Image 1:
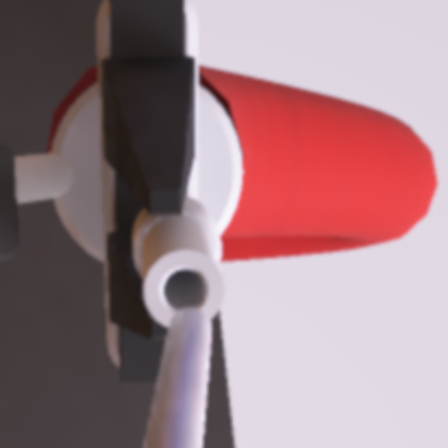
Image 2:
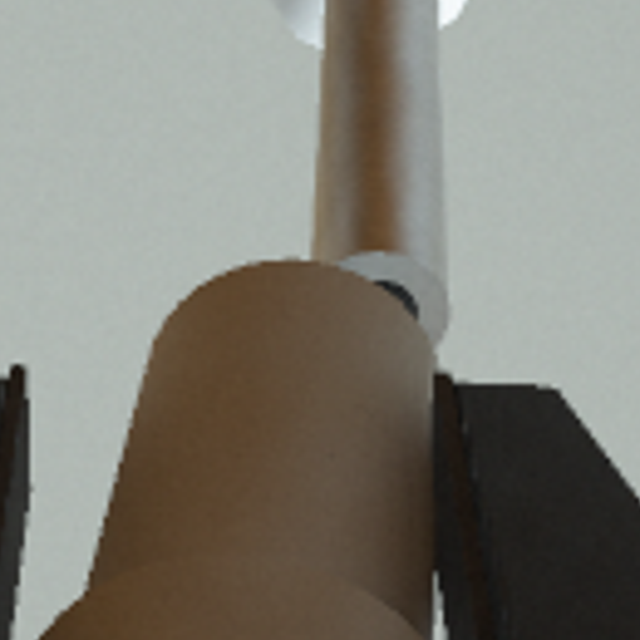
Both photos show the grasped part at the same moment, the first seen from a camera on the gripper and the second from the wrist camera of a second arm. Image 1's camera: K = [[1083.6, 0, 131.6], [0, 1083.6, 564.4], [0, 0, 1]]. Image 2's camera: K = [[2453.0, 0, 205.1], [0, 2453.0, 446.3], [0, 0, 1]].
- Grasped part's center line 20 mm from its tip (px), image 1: [184, 365]
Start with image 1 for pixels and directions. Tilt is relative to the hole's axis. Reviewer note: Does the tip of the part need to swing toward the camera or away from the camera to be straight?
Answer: The tip needs to swing 3° toward the camera.
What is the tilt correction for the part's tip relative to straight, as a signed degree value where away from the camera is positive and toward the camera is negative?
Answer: -3°
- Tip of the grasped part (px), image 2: [378, 313]
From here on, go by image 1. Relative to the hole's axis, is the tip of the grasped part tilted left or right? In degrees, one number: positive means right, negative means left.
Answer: 5
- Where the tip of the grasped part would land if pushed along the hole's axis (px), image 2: [369, 408]
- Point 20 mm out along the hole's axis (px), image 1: [191, 327]
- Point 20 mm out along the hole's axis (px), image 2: [321, 215]
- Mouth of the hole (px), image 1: [184, 290]
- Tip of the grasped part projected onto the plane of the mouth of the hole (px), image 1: [186, 310]
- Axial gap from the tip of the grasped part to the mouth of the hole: 9.7 mm
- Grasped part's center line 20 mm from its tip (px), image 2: [380, 122]
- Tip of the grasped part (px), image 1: [190, 328]
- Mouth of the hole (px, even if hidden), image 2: [293, 395]
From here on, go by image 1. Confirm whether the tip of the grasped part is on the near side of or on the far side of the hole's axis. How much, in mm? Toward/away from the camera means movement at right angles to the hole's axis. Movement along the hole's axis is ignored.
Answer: Far side, 3.5 mm
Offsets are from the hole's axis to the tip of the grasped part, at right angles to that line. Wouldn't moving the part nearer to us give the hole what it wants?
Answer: Yes
